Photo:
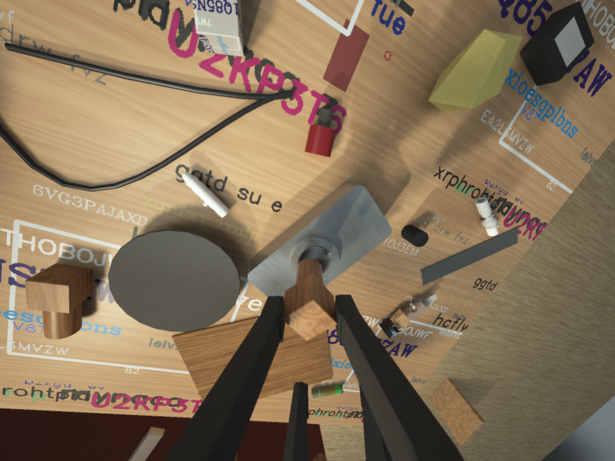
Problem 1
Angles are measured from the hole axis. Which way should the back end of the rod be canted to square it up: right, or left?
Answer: It should be canted right.
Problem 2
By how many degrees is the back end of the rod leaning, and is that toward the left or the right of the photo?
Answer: 11°, toward the left.
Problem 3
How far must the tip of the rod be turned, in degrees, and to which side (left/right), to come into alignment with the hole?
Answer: 11 degrees, left
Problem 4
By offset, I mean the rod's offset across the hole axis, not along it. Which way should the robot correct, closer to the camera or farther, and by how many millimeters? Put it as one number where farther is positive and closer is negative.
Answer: -2.2 mm
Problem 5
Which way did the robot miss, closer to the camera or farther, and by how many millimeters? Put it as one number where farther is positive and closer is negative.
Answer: +2.2 mm
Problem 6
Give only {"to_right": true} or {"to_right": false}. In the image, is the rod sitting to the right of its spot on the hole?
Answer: {"to_right": false}
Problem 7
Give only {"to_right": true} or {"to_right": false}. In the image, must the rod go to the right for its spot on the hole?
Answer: {"to_right": true}
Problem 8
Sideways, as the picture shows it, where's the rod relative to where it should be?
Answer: Too far left
